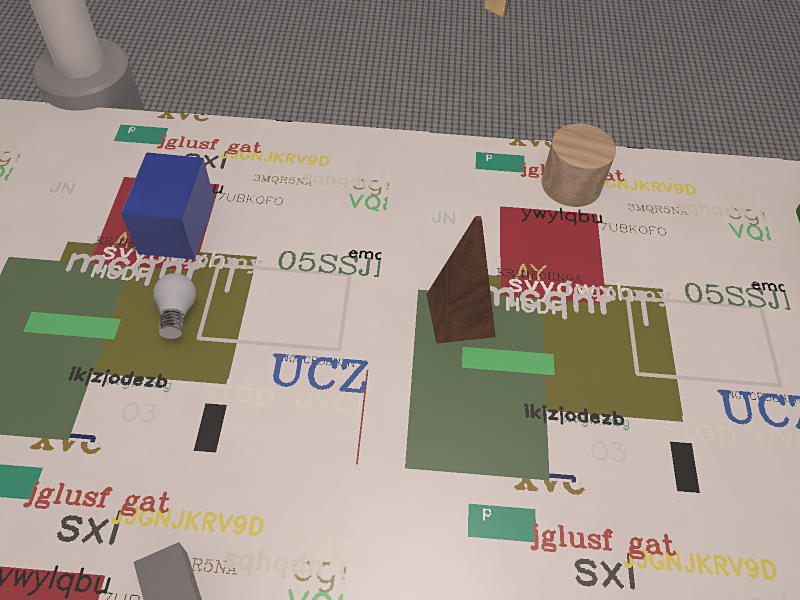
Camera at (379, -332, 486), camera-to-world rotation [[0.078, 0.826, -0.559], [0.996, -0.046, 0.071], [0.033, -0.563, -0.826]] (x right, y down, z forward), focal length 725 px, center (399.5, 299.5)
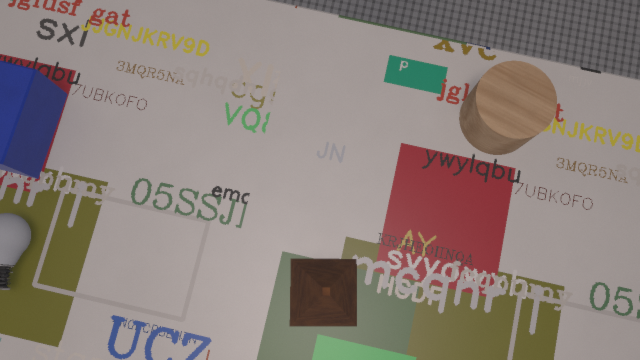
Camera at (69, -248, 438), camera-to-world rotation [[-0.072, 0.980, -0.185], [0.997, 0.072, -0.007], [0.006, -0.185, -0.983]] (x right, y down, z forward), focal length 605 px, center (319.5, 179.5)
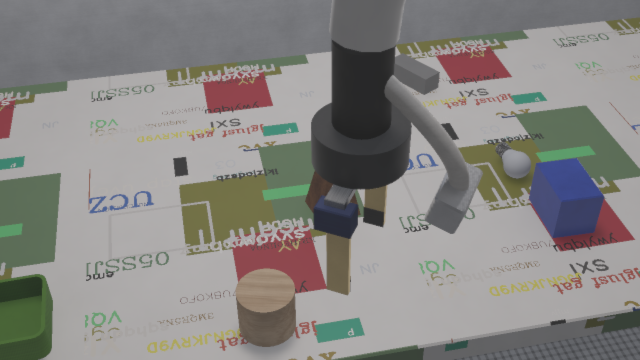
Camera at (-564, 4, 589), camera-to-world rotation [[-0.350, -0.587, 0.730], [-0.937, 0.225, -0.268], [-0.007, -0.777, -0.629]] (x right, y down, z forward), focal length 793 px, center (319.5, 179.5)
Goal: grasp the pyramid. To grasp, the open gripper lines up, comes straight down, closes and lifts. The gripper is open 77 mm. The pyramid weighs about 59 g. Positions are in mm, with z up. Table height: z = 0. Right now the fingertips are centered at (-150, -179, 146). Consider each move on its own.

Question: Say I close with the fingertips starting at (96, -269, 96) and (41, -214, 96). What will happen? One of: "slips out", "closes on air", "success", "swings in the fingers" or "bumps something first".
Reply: success

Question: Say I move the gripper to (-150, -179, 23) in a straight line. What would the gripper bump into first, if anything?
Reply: Nothing

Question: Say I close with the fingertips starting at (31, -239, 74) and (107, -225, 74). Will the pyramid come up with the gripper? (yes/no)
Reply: yes

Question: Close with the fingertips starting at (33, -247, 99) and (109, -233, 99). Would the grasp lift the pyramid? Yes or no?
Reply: Yes

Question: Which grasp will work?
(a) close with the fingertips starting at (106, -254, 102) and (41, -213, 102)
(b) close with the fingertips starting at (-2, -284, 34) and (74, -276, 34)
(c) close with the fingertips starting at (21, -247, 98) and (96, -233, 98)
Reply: (c)

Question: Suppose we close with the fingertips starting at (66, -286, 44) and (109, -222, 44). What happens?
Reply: It slips out as the fingers close.

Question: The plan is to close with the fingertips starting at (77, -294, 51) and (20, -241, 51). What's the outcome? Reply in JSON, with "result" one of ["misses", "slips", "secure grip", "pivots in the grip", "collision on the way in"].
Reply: {"result": "misses"}

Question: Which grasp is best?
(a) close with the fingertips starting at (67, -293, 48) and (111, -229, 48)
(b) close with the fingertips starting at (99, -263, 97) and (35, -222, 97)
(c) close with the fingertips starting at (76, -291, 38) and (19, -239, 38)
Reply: (b)
